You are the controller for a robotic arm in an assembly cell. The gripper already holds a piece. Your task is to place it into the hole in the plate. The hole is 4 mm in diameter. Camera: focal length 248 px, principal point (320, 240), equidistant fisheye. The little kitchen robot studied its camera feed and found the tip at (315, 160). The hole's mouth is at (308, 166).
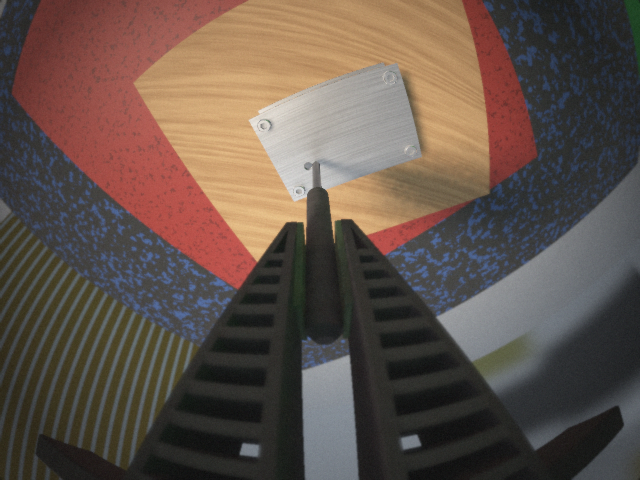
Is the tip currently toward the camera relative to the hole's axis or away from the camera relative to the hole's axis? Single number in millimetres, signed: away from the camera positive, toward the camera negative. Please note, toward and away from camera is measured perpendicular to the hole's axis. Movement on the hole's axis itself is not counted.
-3.2

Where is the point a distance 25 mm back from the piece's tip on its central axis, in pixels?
(317, 185)

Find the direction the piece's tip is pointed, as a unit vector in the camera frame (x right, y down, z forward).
[-0.03, -0.65, 0.76]

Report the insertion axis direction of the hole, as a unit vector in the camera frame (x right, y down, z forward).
[-0.03, -0.65, 0.76]

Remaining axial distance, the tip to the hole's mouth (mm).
1.0 mm

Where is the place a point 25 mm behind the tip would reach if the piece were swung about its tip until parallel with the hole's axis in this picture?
(317, 185)

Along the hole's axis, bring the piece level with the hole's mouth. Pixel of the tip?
(315, 160)

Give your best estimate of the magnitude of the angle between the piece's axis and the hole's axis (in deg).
0
